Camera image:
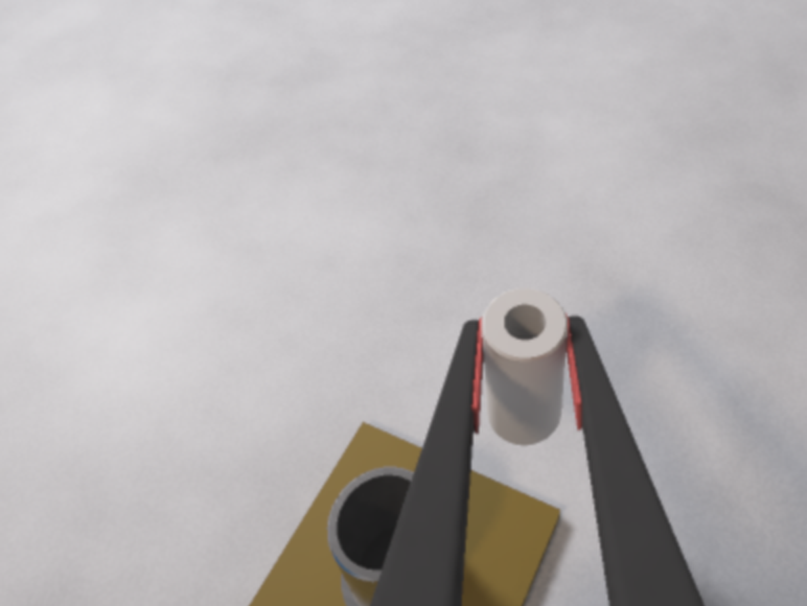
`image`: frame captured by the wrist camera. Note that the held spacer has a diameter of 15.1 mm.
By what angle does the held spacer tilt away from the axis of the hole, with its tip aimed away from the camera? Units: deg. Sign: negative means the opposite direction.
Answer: -0.2

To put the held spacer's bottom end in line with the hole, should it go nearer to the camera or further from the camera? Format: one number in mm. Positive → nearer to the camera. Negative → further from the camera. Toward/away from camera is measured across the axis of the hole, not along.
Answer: 14

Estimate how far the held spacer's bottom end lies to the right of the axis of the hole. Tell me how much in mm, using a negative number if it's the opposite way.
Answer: 31

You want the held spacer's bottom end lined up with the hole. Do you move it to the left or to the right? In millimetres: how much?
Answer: 31 mm left

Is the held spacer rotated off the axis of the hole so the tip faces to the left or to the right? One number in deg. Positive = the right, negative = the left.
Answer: -1.5

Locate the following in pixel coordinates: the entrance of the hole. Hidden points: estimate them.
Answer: (383, 520)

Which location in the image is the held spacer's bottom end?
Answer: (524, 409)

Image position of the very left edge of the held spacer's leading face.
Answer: (487, 417)

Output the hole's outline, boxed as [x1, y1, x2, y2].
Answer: [336, 474, 429, 570]

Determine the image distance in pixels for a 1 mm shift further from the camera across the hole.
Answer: 5.3

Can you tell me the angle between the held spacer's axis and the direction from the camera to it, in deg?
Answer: 27.9

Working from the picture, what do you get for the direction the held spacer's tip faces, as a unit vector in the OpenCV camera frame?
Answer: [0.00, 0.71, 0.70]

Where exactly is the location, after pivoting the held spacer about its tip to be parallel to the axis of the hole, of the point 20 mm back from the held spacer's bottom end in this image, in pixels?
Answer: (522, 357)

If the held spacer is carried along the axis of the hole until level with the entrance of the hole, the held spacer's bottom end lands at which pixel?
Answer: (524, 418)
